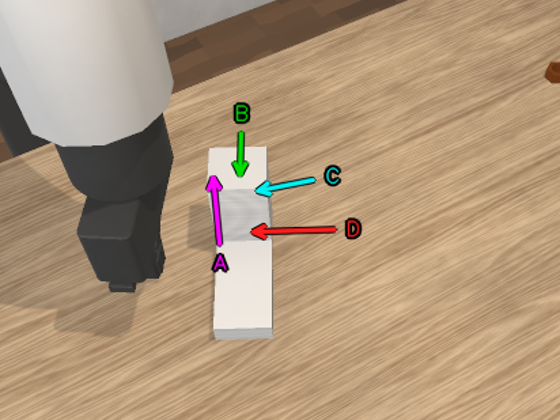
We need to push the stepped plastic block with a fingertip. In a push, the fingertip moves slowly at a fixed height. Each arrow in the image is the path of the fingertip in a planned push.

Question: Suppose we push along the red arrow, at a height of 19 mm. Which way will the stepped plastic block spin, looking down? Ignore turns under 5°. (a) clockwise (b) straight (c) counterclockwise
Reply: b
